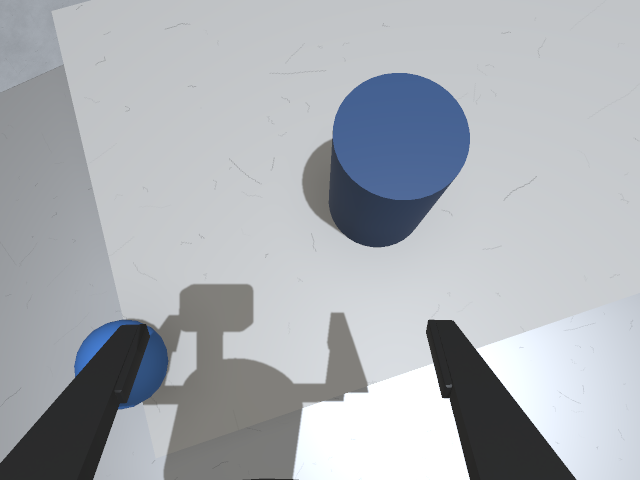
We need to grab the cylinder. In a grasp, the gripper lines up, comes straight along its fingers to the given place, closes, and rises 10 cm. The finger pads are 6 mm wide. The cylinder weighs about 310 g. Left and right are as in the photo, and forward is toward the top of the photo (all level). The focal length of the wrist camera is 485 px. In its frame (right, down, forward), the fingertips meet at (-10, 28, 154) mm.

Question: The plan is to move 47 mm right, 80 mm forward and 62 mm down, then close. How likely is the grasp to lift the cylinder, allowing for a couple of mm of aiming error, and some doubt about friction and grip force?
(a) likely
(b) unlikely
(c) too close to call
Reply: a
